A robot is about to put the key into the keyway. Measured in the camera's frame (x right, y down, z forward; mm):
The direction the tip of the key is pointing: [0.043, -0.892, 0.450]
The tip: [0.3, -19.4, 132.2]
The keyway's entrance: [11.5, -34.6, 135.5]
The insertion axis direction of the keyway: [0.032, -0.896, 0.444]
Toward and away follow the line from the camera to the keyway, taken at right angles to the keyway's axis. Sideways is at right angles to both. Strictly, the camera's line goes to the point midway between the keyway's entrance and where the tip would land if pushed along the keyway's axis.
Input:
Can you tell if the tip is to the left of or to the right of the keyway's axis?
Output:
left
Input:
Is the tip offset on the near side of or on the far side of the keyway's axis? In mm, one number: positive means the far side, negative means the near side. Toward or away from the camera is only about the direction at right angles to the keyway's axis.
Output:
3.4
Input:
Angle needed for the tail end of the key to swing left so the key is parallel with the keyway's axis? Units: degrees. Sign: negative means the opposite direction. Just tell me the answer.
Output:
-0.6
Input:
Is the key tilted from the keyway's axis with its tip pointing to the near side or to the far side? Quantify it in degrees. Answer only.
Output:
far side, 0.4°
